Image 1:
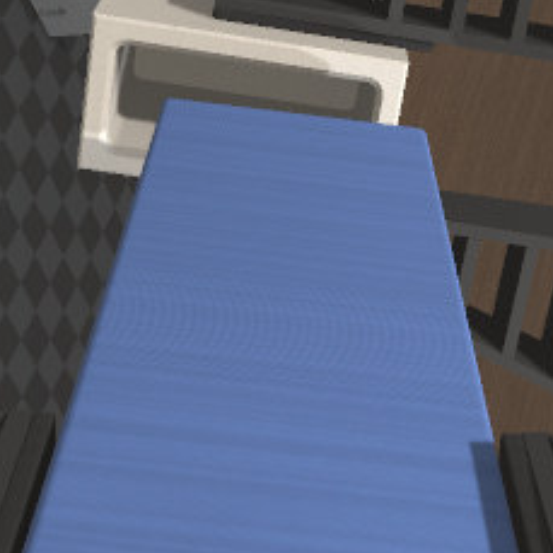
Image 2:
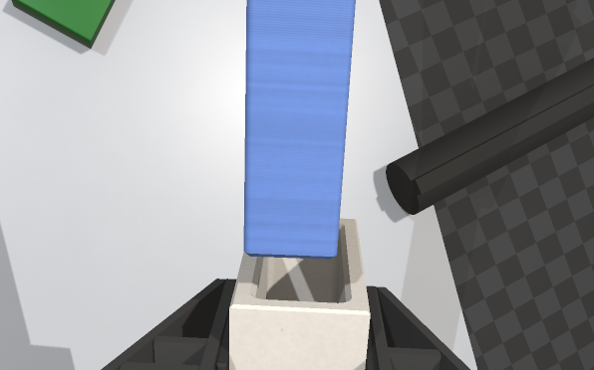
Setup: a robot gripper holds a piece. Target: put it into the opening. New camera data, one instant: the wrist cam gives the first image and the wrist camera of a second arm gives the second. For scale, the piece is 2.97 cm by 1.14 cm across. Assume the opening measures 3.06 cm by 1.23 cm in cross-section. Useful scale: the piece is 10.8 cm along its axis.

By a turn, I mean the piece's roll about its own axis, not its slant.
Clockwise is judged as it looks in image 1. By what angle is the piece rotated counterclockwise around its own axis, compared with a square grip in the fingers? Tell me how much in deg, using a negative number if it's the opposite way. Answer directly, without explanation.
-4
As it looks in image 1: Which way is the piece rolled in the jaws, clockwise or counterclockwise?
clockwise
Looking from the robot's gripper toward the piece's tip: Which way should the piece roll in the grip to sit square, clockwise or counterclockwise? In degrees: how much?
4° counterclockwise
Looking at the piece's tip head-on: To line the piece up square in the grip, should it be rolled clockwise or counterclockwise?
clockwise
